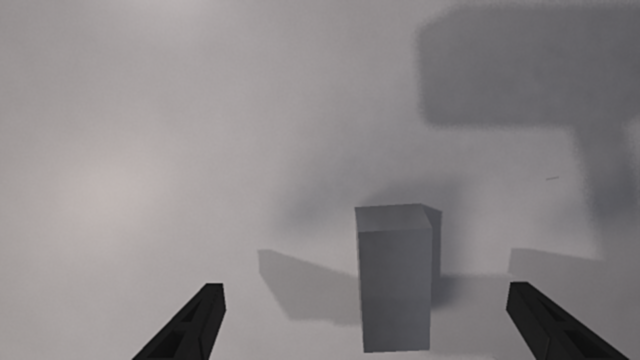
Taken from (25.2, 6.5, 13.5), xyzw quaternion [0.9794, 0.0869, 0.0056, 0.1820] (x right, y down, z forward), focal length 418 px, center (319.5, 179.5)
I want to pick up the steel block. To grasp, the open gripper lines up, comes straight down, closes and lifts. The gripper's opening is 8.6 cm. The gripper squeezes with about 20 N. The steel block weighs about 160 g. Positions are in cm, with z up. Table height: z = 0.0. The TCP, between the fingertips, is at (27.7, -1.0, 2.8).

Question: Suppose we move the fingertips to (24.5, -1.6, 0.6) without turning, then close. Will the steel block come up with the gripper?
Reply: No.

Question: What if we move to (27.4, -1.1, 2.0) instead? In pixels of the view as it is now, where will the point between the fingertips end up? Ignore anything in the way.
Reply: (352, 281)

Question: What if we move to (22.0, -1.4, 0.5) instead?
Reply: (201, 239)

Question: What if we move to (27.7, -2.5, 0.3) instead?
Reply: (351, 287)

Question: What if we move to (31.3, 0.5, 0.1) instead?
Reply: (464, 230)
